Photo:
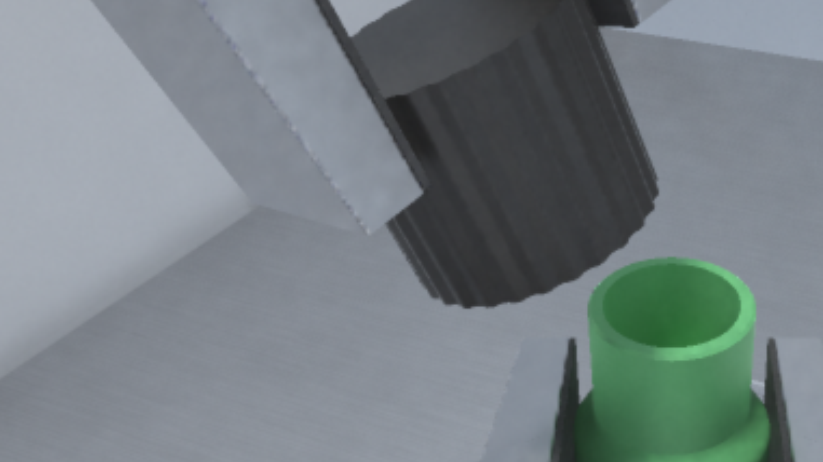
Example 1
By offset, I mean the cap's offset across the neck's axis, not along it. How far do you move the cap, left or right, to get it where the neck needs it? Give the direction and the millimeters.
14.9 mm right
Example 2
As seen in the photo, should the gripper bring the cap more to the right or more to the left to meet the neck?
It should bring it more to the right.
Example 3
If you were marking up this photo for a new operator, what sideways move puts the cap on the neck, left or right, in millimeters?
Right, 14.9 mm
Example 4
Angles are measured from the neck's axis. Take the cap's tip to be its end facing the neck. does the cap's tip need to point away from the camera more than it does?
yes
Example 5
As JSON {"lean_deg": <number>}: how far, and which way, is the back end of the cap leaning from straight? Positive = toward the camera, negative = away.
{"lean_deg": -3}
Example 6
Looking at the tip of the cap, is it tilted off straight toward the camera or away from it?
Toward
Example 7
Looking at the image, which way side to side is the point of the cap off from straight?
Right
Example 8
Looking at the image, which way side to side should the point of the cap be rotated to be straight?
Left
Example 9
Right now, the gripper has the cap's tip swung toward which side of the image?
Right
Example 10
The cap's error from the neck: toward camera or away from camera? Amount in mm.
Toward camera, 4.7 mm.
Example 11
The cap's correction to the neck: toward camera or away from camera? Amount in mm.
Away from camera, 4.7 mm.
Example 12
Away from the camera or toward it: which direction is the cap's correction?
Away from the camera.
